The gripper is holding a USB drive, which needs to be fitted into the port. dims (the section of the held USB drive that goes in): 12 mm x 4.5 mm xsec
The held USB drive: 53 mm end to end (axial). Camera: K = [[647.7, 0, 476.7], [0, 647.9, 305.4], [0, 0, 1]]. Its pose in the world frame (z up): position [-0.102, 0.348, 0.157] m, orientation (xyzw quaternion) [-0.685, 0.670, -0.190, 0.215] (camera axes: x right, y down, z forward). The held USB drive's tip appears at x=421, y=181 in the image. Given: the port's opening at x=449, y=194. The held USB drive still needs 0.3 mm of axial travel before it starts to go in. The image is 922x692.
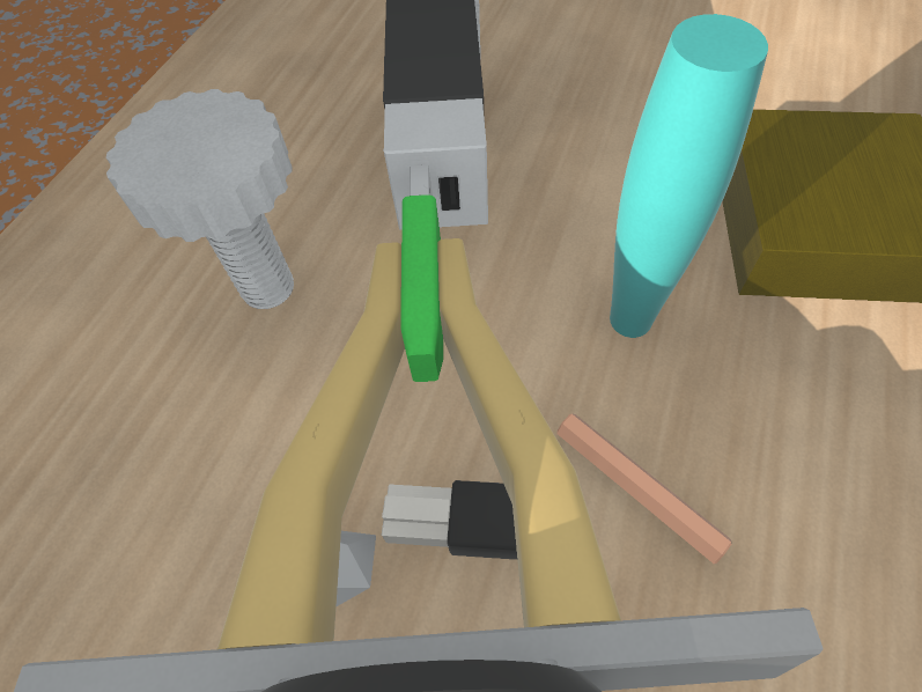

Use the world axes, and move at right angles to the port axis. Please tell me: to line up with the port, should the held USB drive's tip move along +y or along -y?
-y
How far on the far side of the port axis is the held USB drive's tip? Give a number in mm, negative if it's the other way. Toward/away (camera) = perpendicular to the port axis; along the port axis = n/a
-5.1
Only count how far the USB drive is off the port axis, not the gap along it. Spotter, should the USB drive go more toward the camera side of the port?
No
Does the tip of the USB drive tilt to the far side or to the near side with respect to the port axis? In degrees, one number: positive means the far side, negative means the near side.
-1.3
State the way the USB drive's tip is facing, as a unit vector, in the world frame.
[1.00, 0.08, 0.02]
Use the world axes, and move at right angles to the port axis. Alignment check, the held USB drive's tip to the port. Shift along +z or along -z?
-z
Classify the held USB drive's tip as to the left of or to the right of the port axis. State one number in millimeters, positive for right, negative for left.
-7.0
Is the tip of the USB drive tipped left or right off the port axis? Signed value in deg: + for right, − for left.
0.4
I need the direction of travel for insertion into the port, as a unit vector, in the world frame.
[1.00, 0.09, 0.00]
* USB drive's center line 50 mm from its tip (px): x=423, y=356
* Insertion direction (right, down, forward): [-0.06, -0.83, 0.55]
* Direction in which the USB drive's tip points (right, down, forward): [-0.05, -0.85, 0.53]
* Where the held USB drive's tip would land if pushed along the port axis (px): x=421, y=180
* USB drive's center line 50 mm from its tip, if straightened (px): x=424, y=354
